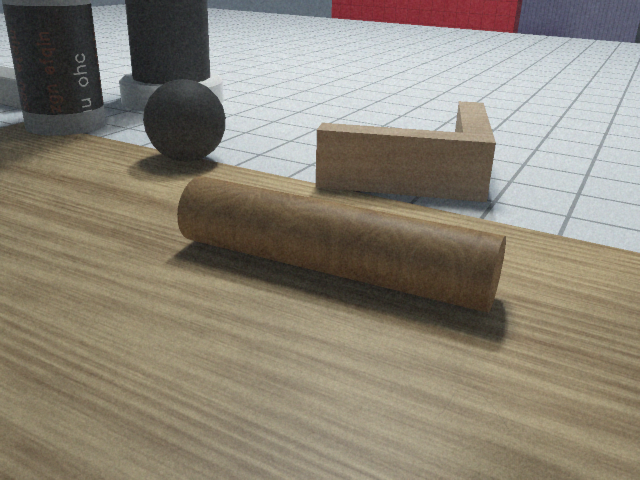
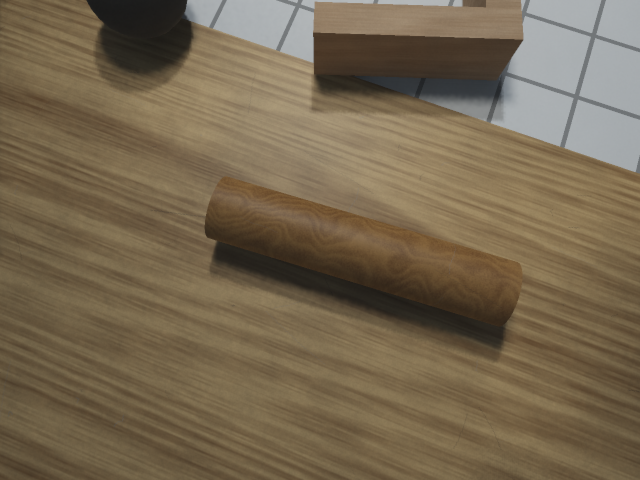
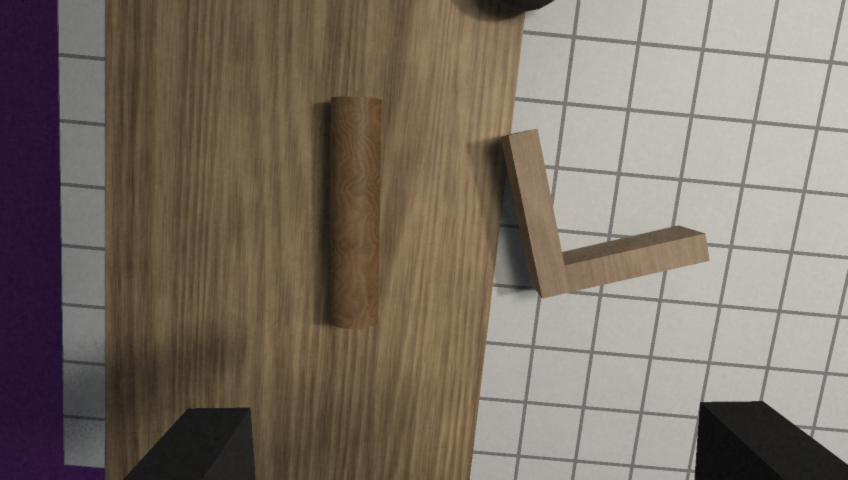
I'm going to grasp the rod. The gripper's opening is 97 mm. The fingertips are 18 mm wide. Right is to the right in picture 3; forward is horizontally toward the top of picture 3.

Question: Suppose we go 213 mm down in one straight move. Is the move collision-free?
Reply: No
